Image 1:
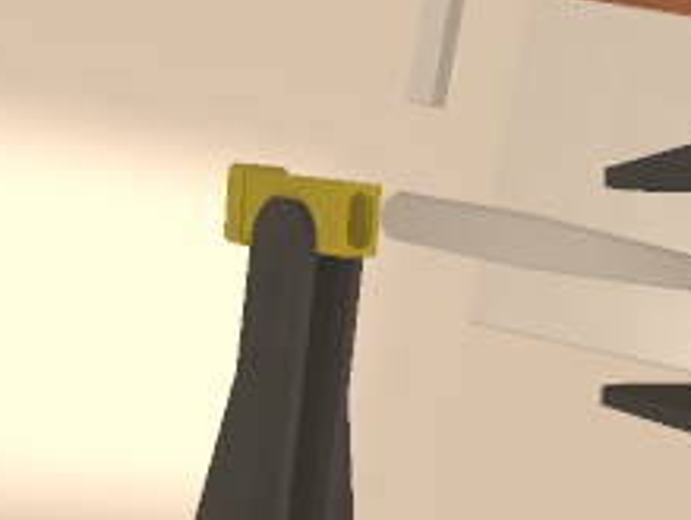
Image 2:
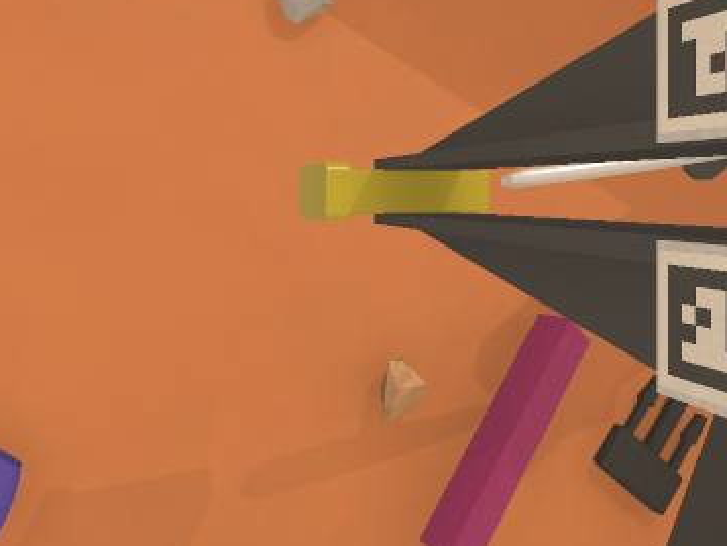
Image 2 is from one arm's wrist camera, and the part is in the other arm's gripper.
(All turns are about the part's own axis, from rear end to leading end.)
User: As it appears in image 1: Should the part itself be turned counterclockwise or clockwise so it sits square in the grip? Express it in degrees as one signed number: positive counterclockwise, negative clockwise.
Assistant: 10.4
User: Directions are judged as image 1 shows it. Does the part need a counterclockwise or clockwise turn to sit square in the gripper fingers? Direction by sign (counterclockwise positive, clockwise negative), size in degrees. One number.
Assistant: 10.4
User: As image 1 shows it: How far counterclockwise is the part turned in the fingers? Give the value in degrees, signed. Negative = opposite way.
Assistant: -10.4
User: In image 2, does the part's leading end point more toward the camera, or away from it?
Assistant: toward
